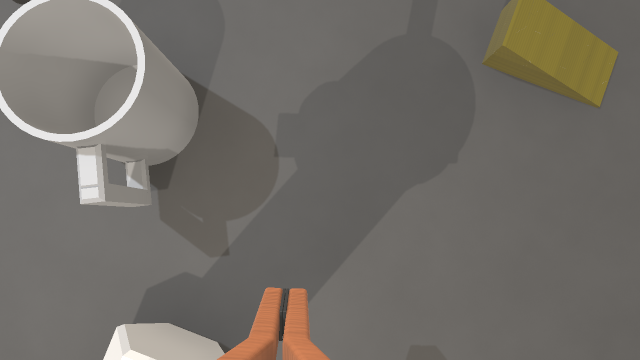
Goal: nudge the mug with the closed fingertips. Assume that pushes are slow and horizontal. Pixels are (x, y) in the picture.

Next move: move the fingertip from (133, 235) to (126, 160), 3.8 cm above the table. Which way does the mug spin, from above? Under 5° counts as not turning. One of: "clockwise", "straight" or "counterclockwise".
straight
